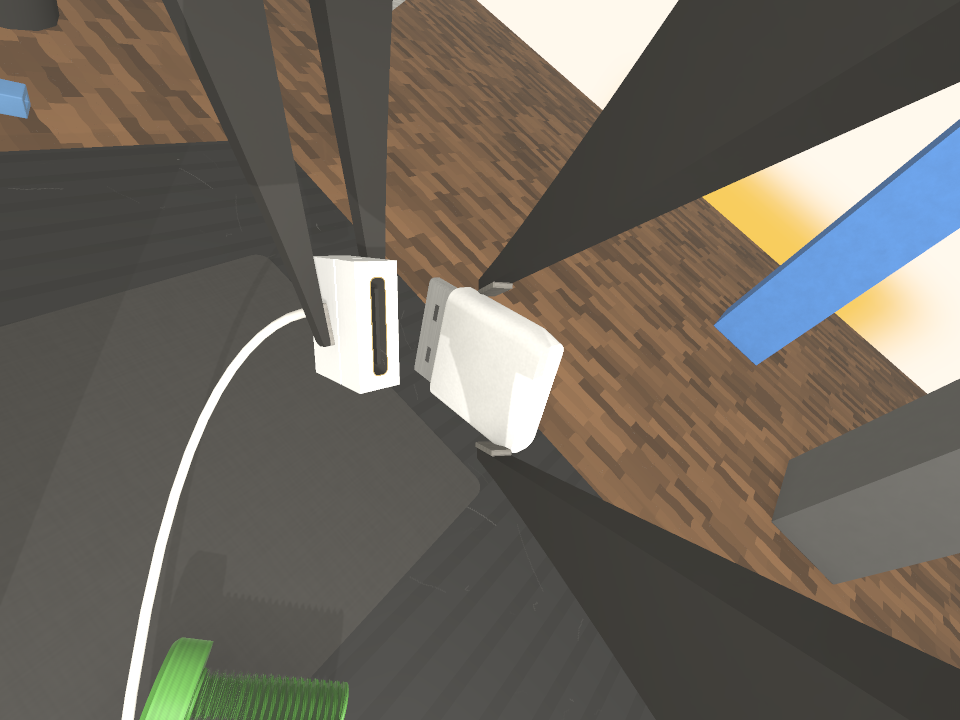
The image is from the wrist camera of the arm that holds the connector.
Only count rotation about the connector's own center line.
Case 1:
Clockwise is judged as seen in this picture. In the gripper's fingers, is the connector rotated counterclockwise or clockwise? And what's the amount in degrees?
Counterclockwise, 13°

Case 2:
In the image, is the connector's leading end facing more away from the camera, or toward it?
Away

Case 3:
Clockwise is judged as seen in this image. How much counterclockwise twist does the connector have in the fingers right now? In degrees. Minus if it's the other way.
13

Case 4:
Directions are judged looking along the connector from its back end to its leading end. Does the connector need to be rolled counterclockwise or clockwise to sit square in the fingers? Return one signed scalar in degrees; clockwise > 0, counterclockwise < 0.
13

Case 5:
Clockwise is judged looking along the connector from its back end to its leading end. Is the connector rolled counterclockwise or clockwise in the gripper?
Counterclockwise
